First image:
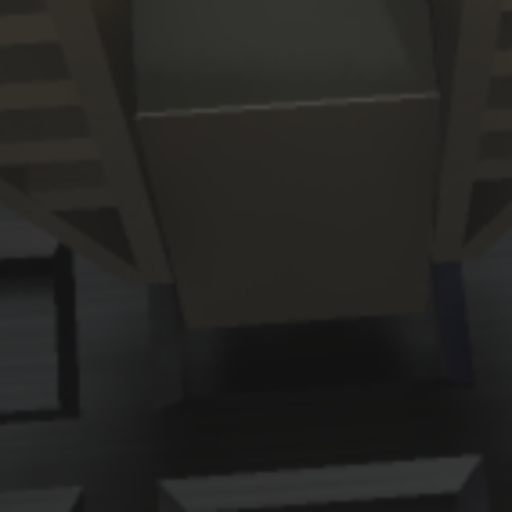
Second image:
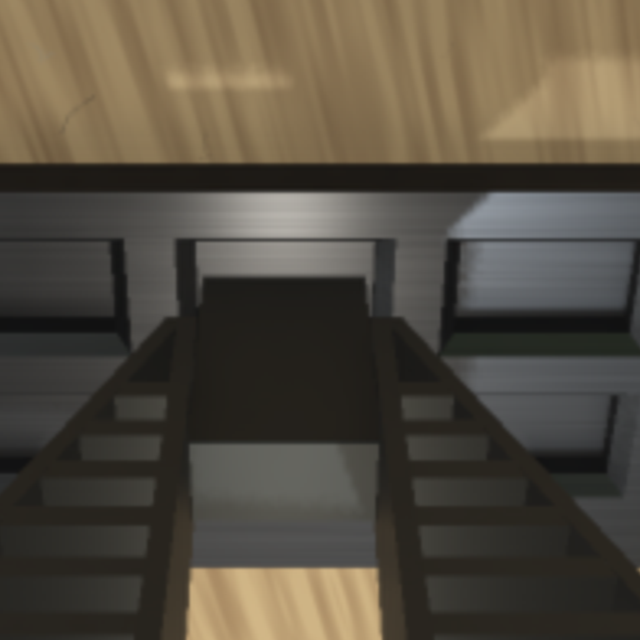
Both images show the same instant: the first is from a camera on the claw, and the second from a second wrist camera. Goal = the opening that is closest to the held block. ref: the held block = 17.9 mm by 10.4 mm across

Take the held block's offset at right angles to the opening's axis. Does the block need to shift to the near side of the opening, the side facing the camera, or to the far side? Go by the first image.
near
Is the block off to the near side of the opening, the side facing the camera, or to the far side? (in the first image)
far
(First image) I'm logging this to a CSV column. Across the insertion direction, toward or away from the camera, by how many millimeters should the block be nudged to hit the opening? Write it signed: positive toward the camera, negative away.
1.1
